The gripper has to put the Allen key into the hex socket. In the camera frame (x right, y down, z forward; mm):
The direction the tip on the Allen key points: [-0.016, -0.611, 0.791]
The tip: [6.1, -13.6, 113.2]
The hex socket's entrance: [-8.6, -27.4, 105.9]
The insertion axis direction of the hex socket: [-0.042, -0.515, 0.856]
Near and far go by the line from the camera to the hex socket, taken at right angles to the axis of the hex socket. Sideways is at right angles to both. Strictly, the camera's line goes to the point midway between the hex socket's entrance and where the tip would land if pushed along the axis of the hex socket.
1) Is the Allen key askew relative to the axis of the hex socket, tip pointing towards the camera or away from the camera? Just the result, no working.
towards
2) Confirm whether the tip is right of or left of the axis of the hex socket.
right
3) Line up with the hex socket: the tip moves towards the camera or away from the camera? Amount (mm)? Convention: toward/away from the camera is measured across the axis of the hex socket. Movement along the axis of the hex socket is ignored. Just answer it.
towards, 16.7 mm
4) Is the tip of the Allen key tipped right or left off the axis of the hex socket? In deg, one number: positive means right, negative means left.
2
